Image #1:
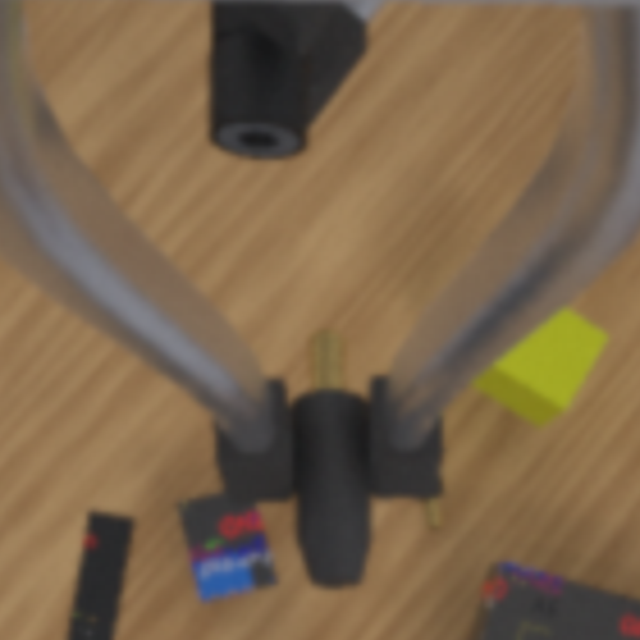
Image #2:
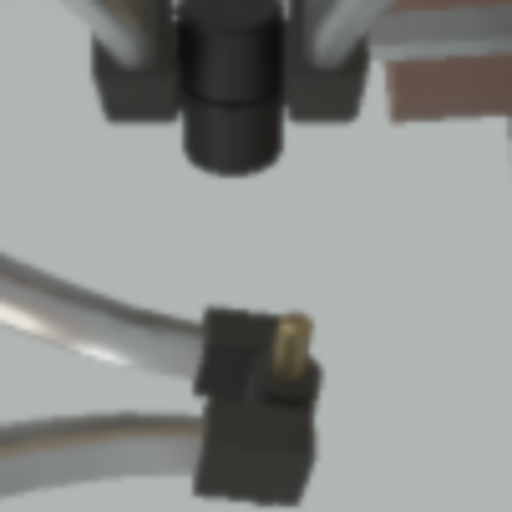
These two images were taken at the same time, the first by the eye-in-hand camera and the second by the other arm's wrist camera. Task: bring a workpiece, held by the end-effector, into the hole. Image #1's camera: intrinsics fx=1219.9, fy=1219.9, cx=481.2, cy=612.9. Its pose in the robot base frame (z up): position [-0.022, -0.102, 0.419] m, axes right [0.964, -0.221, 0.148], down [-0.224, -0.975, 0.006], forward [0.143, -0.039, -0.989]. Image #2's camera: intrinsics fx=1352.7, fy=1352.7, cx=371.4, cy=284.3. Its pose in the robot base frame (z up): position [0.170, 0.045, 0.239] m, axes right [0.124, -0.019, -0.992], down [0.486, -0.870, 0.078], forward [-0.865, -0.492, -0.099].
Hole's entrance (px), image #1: (258, 139)
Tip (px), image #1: (325, 333)
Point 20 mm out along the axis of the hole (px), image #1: (255, 275)
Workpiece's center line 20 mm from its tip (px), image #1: (331, 459)
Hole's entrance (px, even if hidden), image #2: (233, 146)
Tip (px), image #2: (297, 319)
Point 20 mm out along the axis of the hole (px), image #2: (235, 249)
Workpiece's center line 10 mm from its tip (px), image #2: (288, 366)
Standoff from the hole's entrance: 26 mm
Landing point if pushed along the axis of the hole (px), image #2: (300, 189)
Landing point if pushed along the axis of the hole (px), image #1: (328, 168)
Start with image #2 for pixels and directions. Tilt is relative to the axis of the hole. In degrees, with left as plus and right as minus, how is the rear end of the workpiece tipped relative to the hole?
+8°
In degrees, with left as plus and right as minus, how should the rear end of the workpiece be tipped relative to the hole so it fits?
-8°
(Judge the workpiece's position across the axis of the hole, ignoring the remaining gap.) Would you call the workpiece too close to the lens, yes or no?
Yes
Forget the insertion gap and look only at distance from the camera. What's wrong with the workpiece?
Too close to the camera.
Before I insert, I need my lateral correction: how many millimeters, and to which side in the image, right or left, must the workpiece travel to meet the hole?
10 mm, left
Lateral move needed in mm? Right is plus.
-10 mm
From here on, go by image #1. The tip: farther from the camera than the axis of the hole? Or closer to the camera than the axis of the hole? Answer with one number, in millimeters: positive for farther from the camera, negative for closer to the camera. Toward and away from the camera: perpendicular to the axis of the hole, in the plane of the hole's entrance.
9
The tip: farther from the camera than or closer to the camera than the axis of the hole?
Farther
